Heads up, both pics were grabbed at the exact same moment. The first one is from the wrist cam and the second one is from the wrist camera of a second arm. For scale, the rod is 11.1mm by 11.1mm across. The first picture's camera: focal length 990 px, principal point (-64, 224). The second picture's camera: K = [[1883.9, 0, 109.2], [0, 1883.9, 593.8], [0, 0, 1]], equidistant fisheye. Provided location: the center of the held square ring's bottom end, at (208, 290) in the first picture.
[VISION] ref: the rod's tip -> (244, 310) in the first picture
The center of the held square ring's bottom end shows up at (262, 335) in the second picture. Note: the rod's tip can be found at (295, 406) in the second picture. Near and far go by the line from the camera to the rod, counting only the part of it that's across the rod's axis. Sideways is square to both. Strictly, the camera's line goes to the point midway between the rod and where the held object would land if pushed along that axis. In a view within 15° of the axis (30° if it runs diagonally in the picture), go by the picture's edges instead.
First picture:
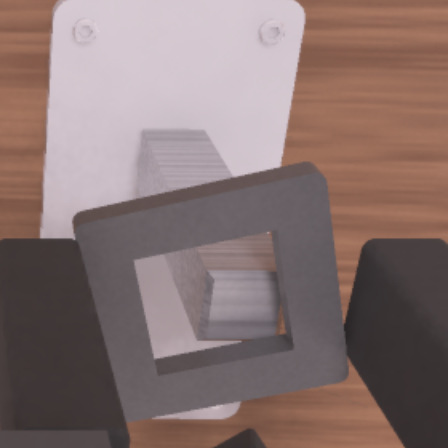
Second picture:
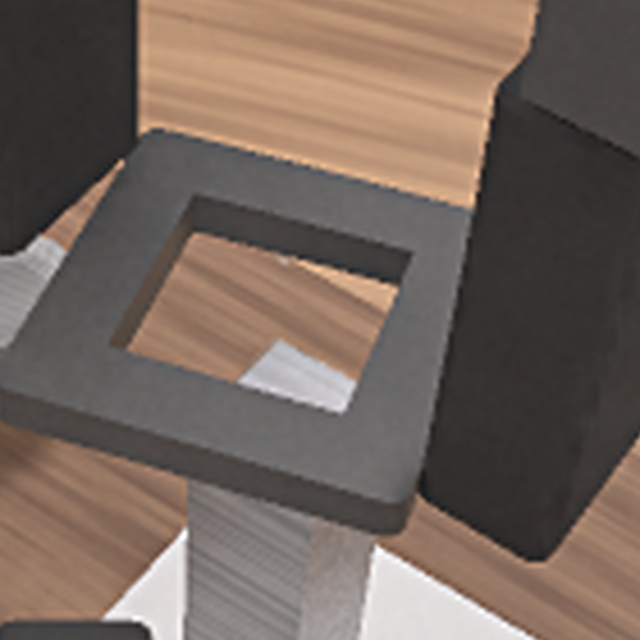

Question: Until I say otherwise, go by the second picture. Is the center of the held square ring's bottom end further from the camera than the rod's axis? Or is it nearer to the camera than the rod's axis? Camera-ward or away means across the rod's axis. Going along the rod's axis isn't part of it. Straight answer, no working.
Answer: further
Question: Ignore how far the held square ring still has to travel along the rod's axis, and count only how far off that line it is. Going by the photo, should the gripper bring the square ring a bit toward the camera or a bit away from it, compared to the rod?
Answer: A bit toward the camera, 5.8 mm.
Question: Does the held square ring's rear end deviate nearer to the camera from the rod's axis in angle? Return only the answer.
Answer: no
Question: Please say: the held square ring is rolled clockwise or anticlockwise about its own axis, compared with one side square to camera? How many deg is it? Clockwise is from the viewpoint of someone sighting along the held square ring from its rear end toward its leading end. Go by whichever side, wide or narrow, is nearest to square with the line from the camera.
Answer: 17° clockwise
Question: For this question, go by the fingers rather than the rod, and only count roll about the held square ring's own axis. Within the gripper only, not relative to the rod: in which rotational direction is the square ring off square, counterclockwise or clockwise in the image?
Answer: Counterclockwise
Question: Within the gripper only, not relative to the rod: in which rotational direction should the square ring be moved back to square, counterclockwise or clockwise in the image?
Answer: Clockwise
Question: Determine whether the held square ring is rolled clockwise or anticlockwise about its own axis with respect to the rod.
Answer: anticlockwise
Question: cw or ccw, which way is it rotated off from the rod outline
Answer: ccw
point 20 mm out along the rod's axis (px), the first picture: (289, 401)
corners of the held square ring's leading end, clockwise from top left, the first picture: (69, 212), (315, 158), (340, 363), (115, 406)
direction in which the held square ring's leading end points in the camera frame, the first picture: [0.05, -0.42, 0.91]
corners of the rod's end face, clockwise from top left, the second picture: (279, 340), (382, 397), (312, 476), (207, 415)
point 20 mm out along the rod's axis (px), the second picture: (314, 208)
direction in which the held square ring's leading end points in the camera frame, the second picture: [0.02, 0.60, 0.80]
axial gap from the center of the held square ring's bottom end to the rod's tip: 0.9 mm
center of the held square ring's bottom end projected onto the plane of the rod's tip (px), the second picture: (262, 344)
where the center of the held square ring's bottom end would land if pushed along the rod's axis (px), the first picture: (207, 286)
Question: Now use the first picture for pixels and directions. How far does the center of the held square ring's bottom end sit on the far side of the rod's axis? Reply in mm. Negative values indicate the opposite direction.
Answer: -5.7
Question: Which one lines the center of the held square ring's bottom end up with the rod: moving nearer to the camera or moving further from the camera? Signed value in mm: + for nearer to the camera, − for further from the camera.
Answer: -5.7
